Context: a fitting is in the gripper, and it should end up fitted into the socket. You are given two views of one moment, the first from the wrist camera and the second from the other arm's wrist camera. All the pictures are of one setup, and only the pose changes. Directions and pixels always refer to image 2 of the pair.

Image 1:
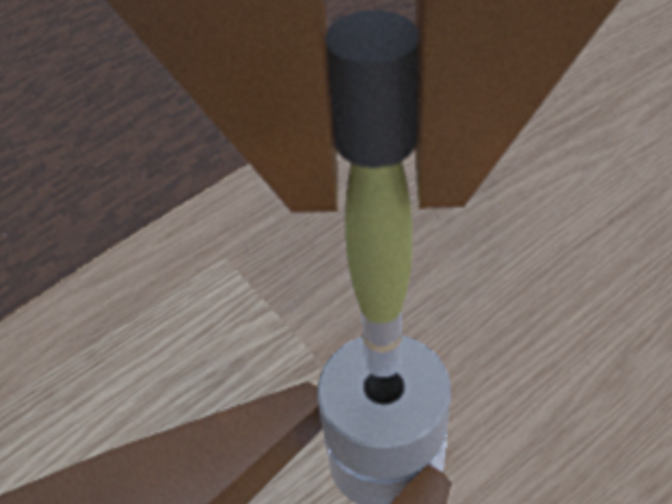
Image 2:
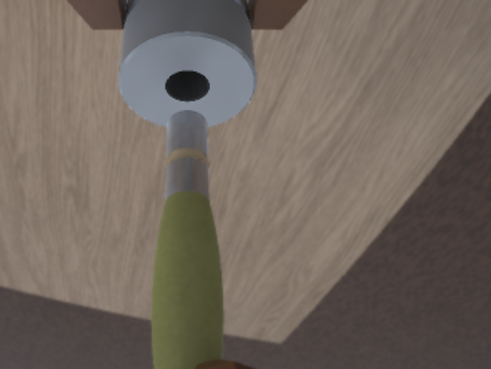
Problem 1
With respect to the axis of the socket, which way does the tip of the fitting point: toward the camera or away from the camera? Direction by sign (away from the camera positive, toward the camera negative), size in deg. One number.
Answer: 0.0
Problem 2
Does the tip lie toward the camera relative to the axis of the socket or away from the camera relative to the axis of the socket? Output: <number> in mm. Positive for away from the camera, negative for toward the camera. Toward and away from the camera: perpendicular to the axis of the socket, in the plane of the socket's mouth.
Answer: 0.0

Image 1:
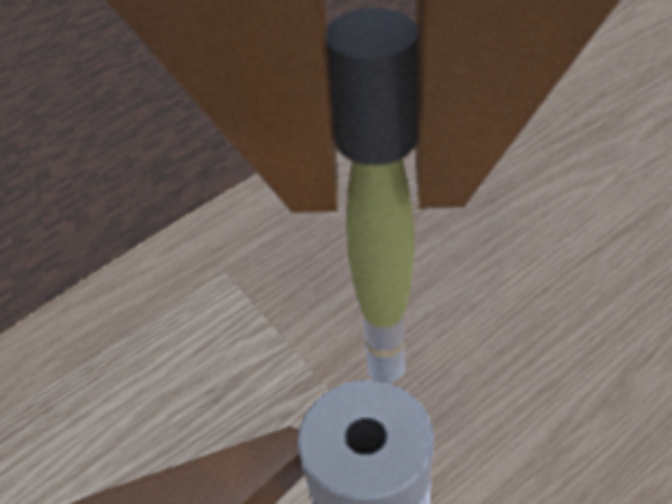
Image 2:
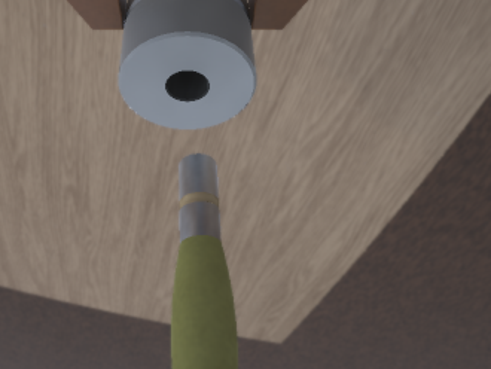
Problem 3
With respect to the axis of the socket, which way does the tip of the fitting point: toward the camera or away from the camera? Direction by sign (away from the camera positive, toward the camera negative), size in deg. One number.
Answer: -0.9
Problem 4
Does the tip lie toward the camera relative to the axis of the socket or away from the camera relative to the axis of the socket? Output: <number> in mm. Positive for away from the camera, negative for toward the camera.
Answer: 6.4

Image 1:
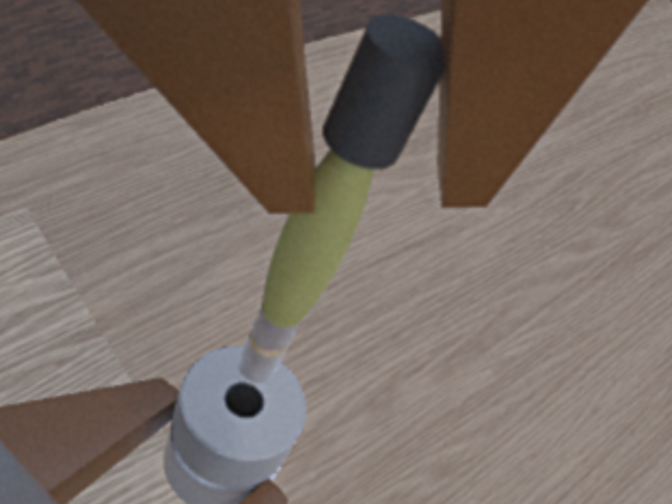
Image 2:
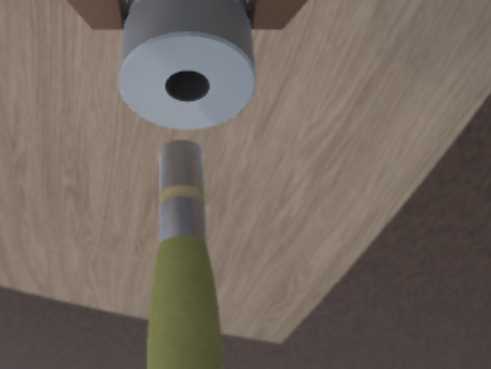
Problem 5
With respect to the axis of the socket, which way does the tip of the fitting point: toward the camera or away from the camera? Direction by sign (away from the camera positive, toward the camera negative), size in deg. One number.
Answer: -5.0
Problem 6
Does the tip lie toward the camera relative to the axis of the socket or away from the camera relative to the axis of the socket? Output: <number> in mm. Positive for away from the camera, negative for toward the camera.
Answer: -2.2

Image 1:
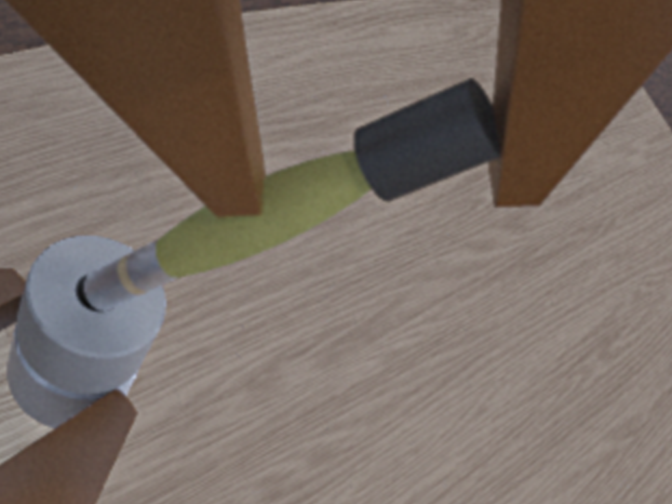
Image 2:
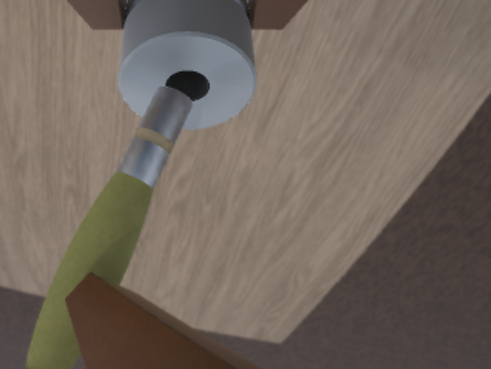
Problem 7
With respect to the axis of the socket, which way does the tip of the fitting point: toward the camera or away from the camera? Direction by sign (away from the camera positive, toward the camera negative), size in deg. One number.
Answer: -21.0
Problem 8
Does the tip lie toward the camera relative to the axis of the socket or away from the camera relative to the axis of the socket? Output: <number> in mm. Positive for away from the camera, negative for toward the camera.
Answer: -2.3

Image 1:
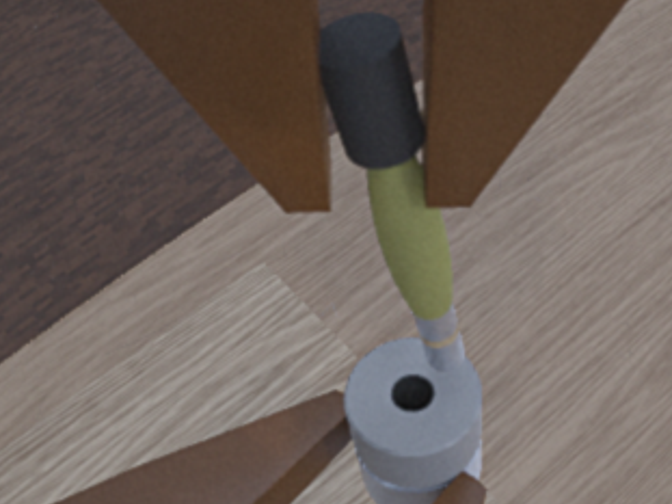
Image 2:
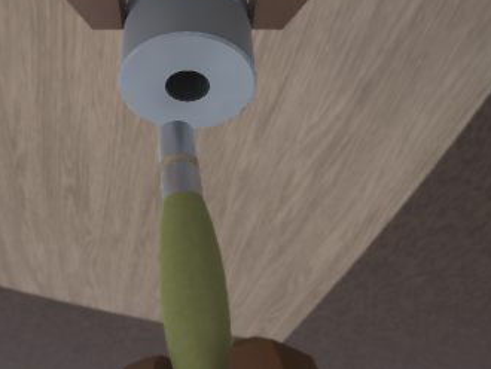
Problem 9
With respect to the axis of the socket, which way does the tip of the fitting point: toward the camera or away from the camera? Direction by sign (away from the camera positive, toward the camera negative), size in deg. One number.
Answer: 4.7
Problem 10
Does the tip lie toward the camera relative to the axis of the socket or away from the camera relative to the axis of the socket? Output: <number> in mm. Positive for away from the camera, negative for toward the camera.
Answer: 5.6

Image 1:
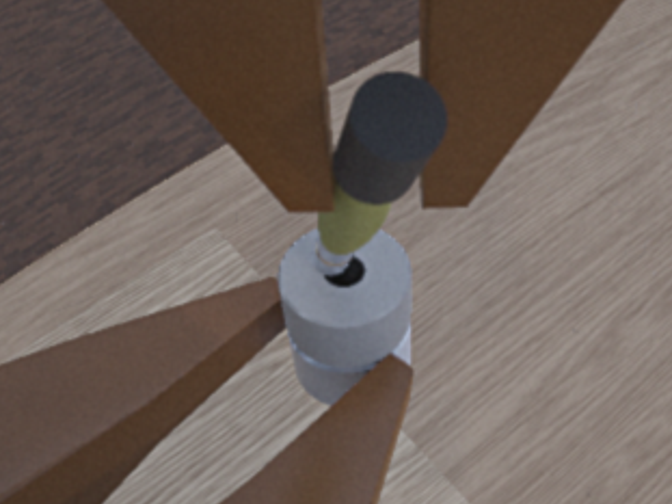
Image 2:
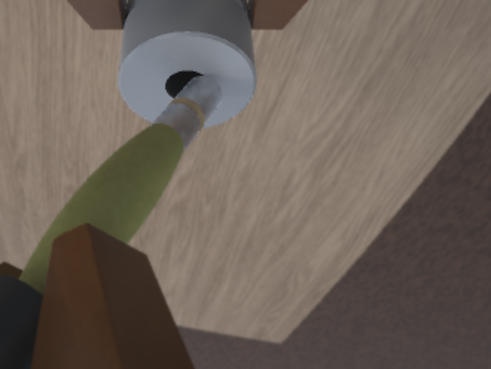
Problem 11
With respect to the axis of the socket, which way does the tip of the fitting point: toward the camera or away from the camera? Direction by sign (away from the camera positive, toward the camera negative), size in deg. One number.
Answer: 15.1
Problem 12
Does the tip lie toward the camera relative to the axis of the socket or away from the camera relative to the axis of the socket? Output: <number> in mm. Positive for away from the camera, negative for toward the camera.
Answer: -0.2
